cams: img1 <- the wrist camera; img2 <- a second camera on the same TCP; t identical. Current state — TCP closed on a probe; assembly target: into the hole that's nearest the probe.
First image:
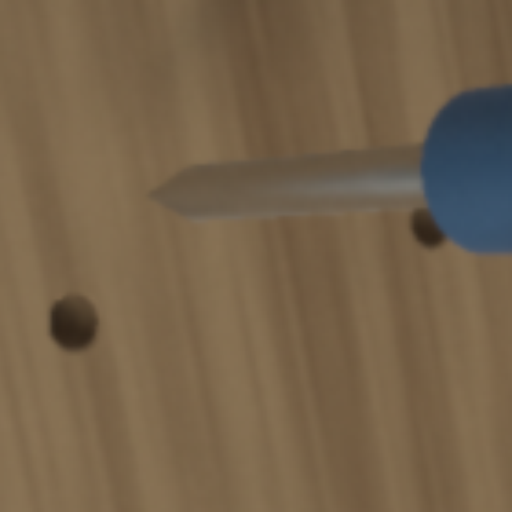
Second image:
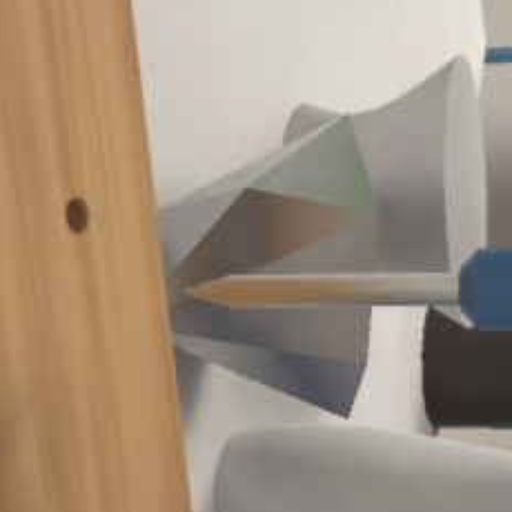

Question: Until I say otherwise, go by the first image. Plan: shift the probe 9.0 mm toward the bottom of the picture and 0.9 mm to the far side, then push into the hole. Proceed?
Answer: Yes. It's already straight, so go ahead.
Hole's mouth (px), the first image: (75, 321)
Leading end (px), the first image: (152, 196)
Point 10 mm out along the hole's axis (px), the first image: (145, 323)
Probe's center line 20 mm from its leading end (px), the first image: (323, 183)
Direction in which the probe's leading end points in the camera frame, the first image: [-0.65, 0.00, 0.76]
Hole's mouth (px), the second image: (78, 216)
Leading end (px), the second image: (186, 291)
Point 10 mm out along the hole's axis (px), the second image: (157, 214)
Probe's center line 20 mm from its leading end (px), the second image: (350, 290)
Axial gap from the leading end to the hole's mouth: 12.9 mm
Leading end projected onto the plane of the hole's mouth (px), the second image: (84, 292)
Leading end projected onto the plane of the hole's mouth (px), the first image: (61, 203)
